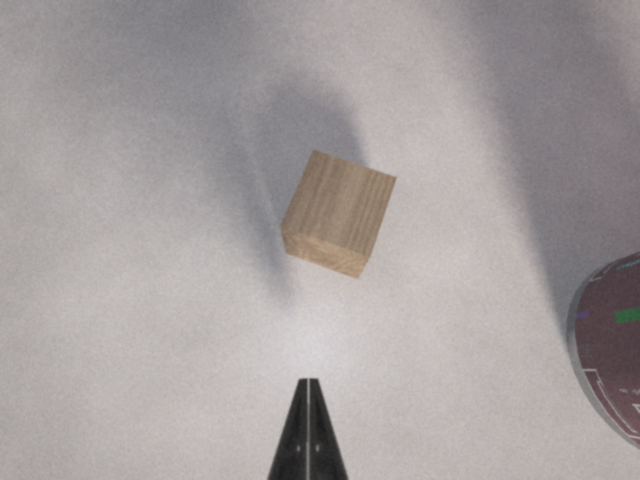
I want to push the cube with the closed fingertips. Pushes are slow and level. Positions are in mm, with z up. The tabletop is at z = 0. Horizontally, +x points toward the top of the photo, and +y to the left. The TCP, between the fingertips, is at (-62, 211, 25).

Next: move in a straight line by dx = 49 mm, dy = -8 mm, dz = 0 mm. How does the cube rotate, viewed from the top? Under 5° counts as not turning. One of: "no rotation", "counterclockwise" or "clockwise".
no rotation

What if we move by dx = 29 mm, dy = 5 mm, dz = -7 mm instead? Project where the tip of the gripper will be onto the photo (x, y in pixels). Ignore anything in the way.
(294, 300)
